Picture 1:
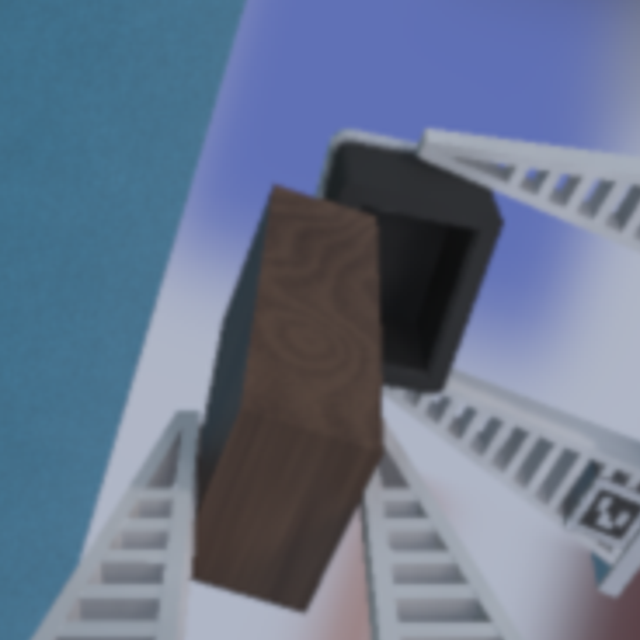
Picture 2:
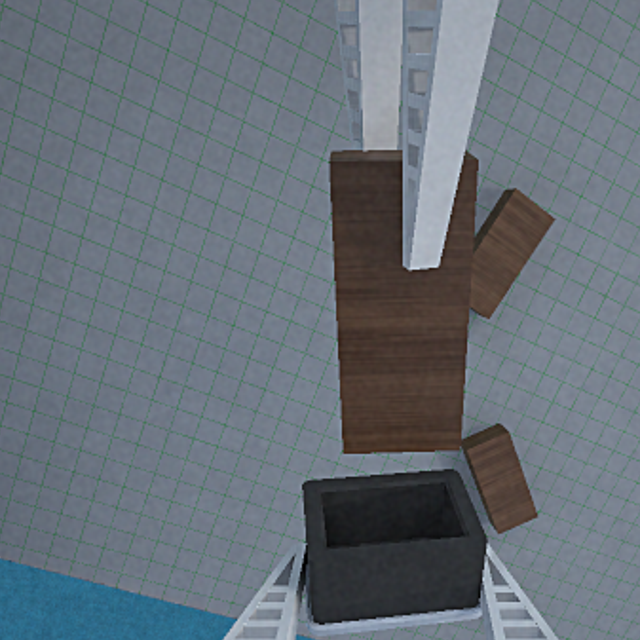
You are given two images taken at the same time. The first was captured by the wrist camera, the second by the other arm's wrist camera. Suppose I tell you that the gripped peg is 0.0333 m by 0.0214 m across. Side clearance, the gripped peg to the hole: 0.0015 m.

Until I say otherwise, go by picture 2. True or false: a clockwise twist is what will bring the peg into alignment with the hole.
False

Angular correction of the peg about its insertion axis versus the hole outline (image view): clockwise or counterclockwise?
counterclockwise

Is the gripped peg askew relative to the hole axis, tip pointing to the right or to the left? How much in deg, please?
Right, 1.2°

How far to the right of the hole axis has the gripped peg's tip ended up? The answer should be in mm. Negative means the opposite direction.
+2

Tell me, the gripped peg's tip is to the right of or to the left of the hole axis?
Right

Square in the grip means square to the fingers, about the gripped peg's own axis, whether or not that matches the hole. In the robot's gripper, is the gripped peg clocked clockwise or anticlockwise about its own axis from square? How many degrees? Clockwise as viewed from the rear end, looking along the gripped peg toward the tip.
Clockwise, 18.8°

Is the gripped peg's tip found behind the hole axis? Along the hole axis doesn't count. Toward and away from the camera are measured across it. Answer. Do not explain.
Yes

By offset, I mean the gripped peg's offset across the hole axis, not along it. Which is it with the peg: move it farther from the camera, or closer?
Move it closer to the camera, 24 mm.

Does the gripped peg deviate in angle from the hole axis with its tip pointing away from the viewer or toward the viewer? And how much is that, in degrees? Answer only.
Toward, 3.0°

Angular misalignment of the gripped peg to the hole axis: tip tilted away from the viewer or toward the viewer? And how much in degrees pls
Toward, 3.0°
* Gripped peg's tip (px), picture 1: (296,270)
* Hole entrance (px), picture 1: (395,294)
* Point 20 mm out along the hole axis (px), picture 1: (404,344)
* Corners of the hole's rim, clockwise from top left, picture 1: (362,208), (475,232), (426,374), (319,353)
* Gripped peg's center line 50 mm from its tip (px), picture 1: (283,415)
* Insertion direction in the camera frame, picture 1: [0.01, -0.49, 0.87]
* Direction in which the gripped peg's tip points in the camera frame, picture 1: [0.06, -0.49, 0.87]
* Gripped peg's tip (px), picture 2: (399,434)
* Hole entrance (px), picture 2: (390,510)
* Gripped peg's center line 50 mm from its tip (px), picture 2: (400,263)
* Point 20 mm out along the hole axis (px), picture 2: (391,450)
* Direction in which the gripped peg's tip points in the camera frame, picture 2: [0.00, 0.85, 0.52]
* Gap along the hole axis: 10 mm
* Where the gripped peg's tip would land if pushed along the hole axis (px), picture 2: (398,461)
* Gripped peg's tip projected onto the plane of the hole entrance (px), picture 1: (296,247)

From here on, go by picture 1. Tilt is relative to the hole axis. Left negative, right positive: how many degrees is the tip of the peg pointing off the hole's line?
3.2°

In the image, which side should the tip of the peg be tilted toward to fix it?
Left
